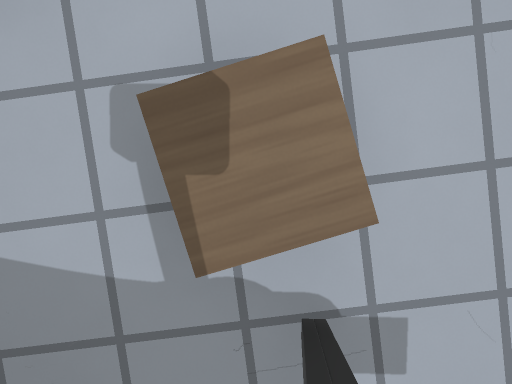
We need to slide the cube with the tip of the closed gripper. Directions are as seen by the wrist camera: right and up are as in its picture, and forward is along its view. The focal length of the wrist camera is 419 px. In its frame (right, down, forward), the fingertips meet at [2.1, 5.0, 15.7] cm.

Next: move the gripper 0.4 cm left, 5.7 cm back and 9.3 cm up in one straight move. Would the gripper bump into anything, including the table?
Yes.
